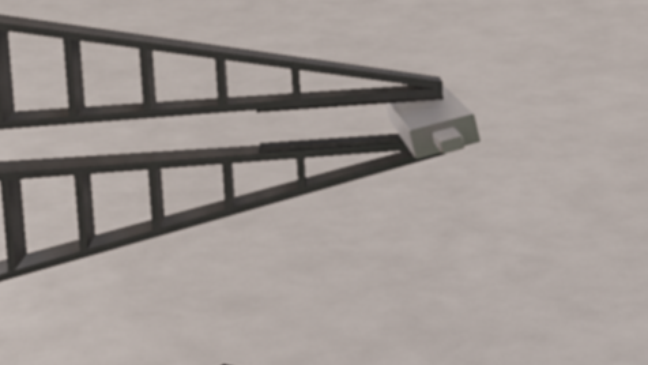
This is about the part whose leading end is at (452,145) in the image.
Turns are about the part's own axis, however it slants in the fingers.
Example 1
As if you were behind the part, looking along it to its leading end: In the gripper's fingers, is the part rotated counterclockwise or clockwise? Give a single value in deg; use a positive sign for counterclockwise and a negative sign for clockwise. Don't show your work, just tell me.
-11
